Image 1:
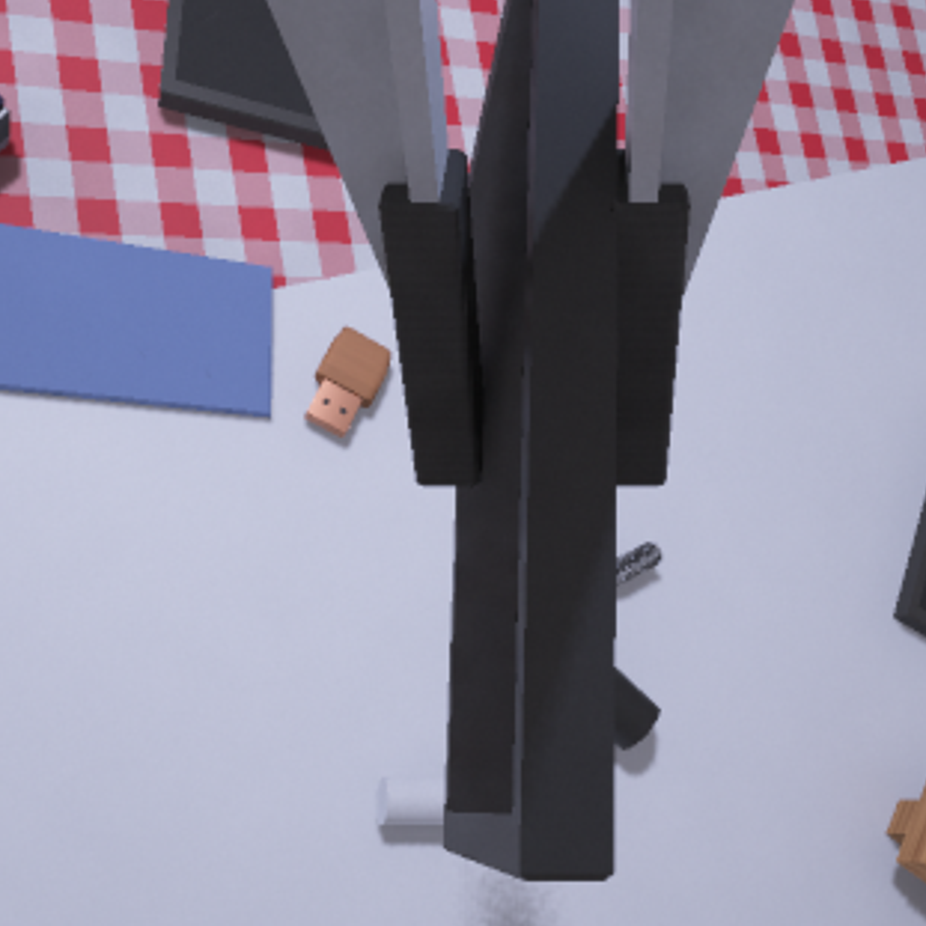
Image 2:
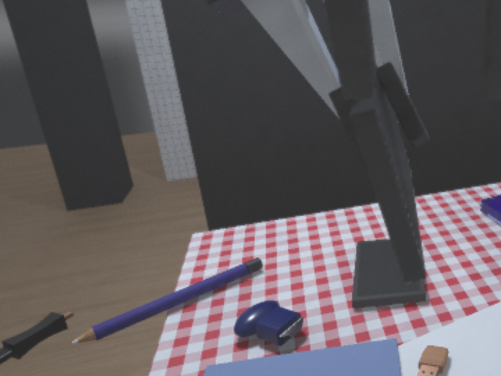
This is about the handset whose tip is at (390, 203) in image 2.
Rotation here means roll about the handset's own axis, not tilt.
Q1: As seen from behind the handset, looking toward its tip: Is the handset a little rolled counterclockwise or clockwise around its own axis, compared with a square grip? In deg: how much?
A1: 12 degrees counterclockwise

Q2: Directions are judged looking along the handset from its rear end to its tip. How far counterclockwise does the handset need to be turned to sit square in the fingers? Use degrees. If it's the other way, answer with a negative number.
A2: -12

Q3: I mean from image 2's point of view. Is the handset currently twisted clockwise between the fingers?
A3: Yes

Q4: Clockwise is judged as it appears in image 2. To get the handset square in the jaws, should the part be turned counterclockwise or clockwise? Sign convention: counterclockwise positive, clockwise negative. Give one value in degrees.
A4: +12
